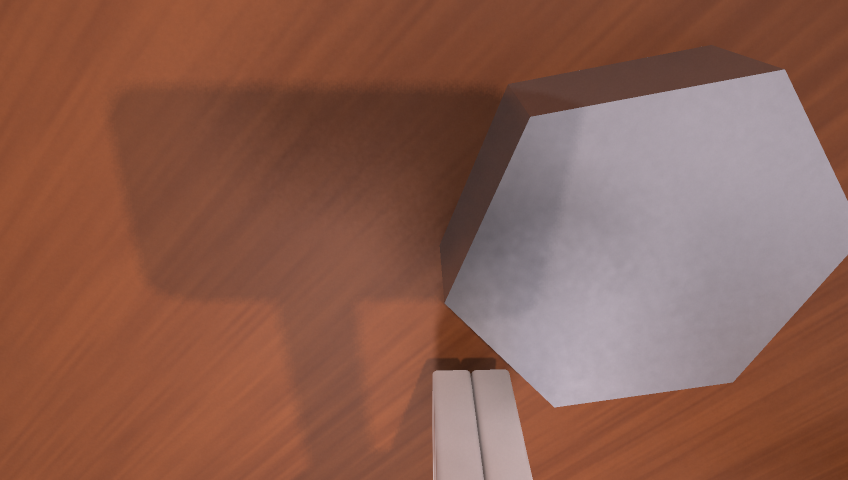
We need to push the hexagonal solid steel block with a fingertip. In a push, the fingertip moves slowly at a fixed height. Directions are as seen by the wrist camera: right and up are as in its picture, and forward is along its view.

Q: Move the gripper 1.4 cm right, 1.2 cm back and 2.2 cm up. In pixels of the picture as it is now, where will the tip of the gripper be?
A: (554, 310)

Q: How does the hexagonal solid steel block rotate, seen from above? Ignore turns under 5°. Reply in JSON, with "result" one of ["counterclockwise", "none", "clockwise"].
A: {"result": "none"}
